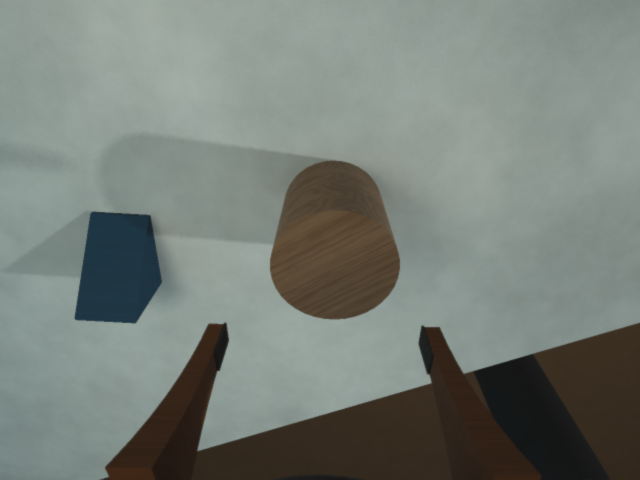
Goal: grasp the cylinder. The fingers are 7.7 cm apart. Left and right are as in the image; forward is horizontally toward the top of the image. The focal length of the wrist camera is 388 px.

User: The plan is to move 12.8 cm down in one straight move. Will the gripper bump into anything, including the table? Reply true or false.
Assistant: true

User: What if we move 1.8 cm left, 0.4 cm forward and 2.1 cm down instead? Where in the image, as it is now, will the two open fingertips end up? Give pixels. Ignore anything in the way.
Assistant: (196, 292) and (370, 295)

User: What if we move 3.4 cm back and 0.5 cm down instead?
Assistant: (239, 380) and (407, 383)

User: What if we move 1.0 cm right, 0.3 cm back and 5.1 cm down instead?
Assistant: (268, 268) and (417, 270)

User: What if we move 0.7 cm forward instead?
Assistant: (226, 318) and (421, 321)

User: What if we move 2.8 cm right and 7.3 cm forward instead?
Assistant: (291, 154) and (541, 157)

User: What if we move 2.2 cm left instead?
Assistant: (173, 331) and (364, 333)

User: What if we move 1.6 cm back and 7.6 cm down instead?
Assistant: (259, 264) and (389, 265)

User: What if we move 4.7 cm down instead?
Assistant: (248, 267) and (400, 269)
